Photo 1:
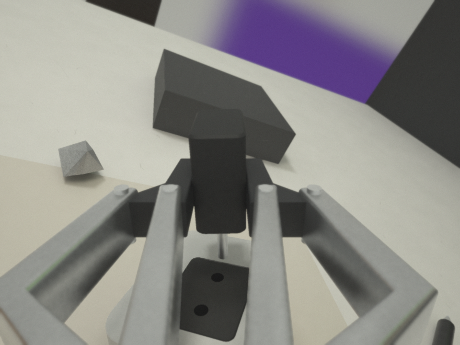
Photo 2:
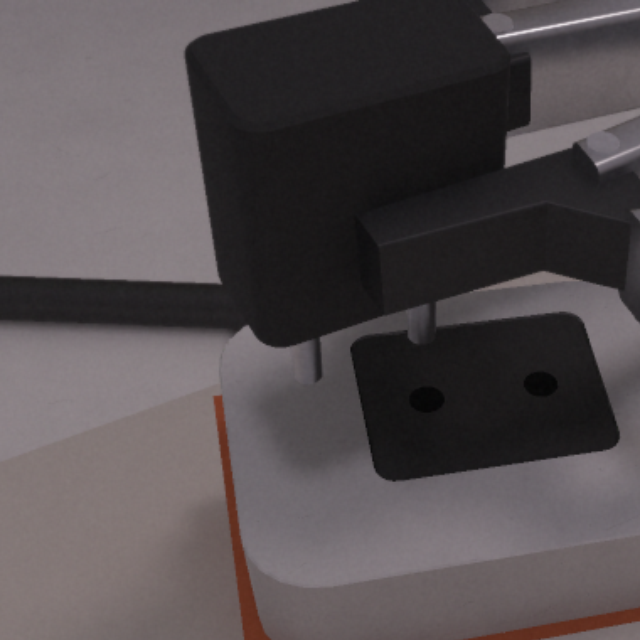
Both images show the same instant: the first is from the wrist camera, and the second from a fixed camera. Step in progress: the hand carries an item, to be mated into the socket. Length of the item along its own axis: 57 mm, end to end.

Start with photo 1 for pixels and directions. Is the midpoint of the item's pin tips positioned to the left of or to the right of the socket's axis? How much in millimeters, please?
6.4 mm right

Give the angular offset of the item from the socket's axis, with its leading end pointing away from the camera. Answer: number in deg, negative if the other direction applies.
+1

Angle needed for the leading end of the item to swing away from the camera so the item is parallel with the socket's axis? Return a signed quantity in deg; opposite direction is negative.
-1

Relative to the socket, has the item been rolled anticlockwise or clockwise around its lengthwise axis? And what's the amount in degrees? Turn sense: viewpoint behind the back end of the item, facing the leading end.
17 deg anticlockwise

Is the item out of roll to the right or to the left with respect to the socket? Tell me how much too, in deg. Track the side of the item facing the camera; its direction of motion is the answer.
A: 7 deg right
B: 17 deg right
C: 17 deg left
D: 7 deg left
B

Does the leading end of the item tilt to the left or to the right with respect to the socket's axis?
right

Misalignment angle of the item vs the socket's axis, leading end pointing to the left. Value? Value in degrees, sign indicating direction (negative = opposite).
-2

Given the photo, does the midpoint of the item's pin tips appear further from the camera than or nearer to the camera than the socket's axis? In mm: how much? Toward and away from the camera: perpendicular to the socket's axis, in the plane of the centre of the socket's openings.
17.4 mm further

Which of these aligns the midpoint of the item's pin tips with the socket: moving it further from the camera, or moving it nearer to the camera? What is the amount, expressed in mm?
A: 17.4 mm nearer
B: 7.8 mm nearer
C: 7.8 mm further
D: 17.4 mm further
A
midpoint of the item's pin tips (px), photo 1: (223, 242)
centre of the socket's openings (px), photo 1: (209, 292)
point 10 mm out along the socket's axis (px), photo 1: (209, 273)
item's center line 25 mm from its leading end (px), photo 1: (221, 194)
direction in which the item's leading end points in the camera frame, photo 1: [0.03, 0.91, 0.42]
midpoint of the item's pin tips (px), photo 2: (365, 355)
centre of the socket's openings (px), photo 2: (484, 391)
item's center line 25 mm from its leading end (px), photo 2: (360, 236)
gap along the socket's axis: 12.2 mm
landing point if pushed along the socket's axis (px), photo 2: (370, 407)
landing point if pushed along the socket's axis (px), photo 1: (223, 264)

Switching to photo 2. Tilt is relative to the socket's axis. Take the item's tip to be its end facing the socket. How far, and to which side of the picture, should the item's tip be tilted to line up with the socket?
2° to the right
